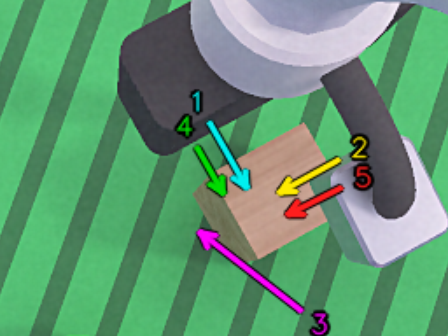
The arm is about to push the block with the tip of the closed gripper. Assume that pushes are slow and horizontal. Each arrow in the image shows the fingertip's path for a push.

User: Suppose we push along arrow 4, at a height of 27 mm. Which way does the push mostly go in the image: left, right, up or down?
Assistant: down

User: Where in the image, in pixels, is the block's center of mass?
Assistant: (265, 199)

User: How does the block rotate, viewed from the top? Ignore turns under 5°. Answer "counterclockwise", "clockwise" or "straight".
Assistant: counterclockwise
